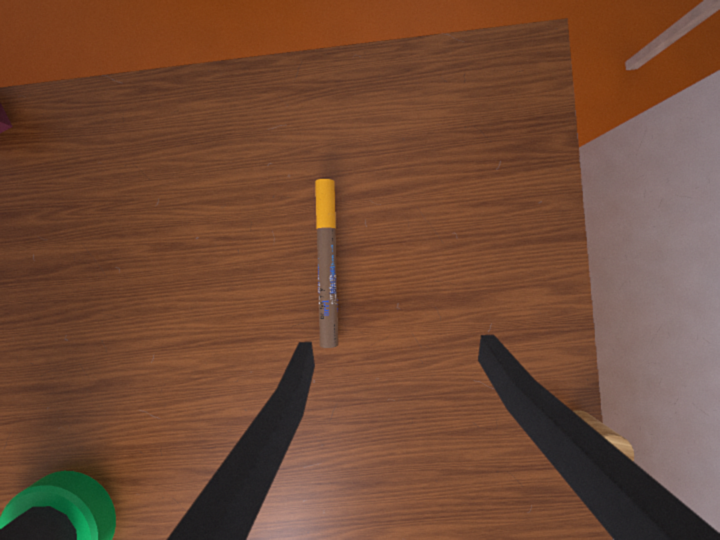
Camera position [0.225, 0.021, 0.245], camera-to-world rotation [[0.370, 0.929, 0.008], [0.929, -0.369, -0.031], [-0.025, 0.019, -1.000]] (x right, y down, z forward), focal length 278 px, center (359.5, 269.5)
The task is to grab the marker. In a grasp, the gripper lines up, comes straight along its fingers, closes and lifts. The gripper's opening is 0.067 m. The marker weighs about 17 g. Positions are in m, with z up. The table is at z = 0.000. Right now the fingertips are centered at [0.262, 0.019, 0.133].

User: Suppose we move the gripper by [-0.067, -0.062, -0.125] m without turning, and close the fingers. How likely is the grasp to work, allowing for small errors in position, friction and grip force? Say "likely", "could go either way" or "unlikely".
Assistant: unlikely
